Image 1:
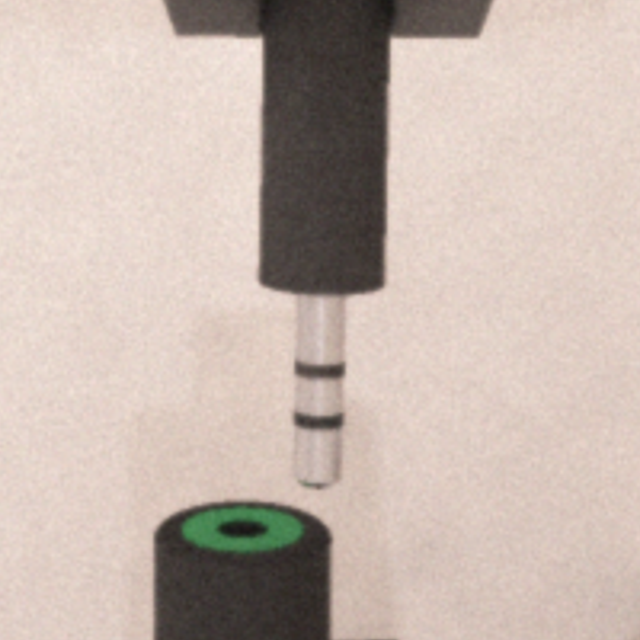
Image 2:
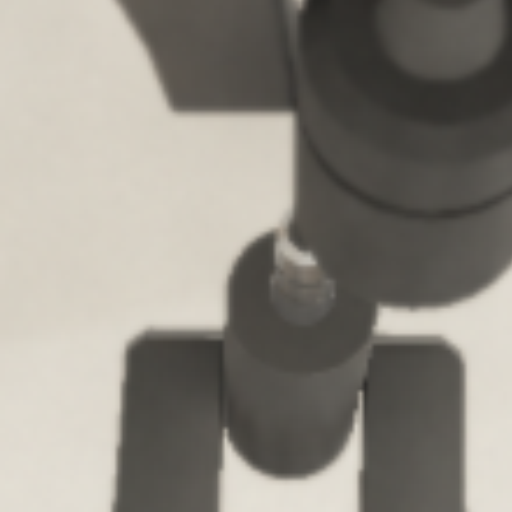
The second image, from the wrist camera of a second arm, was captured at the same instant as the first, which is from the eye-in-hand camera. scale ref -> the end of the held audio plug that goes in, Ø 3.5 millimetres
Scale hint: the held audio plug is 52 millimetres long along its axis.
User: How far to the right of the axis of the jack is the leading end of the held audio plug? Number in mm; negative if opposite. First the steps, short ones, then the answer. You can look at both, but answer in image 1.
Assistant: Tip at [317, 483], jack at [242, 529]
Gap along the axis ≈ 3.7 mm
Pushed straight in, it lands at [317, 535]
Its miss has a component of 74.6 px right
Scale that way ≈ 14.31 px/mm
Offset = 74.6 / 14.31 = 5.2 mm
So: 5.2
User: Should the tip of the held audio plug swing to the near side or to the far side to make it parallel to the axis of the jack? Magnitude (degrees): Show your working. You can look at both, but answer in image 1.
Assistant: If it were straight, the held audio plug would be seen about 71° from end-on
It's seen about 73° from end-on
Its rear end leans 73 - 71 = 2° to the far side, so its tip points to the near side
So: 2° to the far side
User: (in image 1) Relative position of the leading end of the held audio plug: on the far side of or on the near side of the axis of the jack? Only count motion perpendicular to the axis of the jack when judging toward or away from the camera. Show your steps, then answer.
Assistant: Image 1: tip at [317, 483], jack at [242, 529]
Image 2: tip at [310, 231], jack at [414, 195]
Let g be the gap along the axis, d the offset away from image 1's camera, and s the offset to the right in image 1
s ≈ 5.2 mm
In image 1 it looks 3.1 mm out along the axis: 0.94 g + 0.34 d - 0.01 s = 3.1
In image 2 it looks 2.7 mm out along the axis: 0.32 g - 0.94 d + 0.1 s = 2.7
Solving: g = 3.7 mm, d = -1.0 mm
So: Near side
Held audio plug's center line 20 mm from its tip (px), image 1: [323, 196]
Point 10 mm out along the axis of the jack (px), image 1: [242, 389]
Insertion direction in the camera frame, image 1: [0.00, 1.00, 0.06]
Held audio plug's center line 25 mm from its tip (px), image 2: [297, 343]
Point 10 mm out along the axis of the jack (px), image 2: [405, 254]
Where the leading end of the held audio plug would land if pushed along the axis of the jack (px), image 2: [311, 208]
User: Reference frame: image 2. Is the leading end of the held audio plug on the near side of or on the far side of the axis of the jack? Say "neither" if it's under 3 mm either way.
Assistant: neither
